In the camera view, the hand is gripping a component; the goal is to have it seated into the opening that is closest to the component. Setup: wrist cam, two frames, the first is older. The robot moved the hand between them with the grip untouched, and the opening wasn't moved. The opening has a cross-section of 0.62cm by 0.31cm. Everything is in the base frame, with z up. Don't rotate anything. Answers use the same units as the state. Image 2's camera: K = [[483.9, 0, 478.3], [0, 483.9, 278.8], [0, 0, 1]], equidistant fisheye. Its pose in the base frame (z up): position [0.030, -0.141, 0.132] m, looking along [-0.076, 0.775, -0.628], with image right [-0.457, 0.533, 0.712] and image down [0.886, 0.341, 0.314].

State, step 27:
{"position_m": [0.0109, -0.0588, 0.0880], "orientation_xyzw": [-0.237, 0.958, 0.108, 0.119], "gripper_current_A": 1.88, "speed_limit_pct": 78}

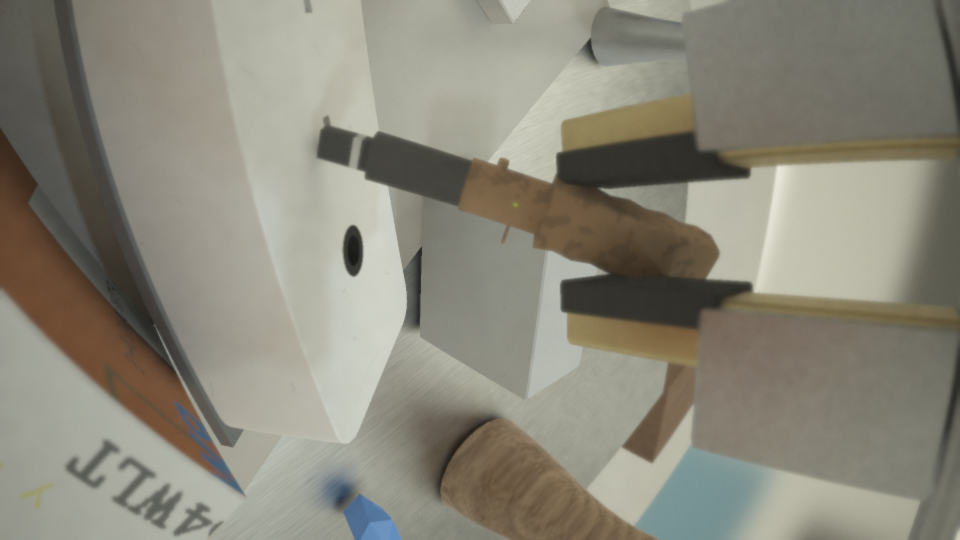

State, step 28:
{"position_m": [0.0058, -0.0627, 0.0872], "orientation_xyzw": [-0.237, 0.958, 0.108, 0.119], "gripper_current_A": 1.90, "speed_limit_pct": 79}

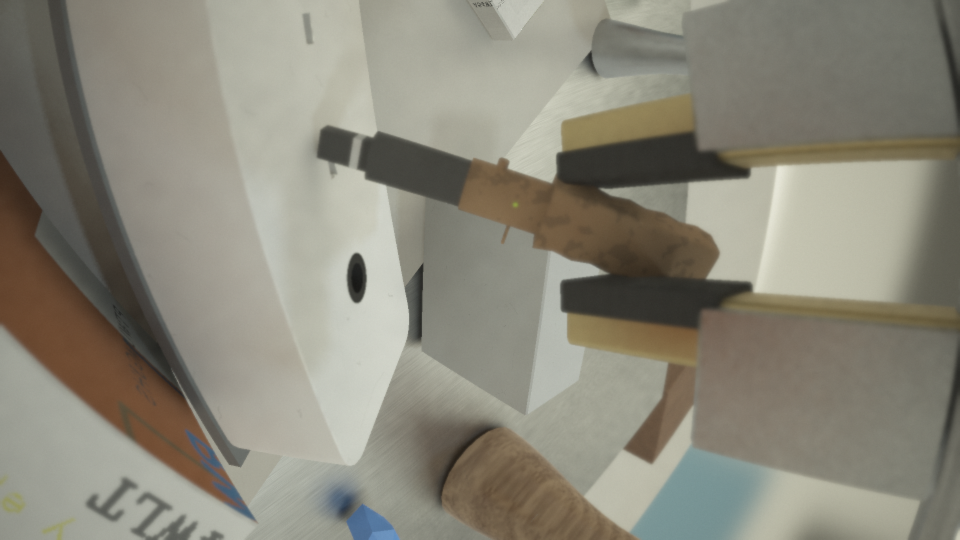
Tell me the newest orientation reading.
[-0.237, 0.958, 0.108, 0.119]
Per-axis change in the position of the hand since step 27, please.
[-0.0051, -0.0039, -0.0008]
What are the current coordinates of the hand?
[0.0058, -0.0627, 0.0872]
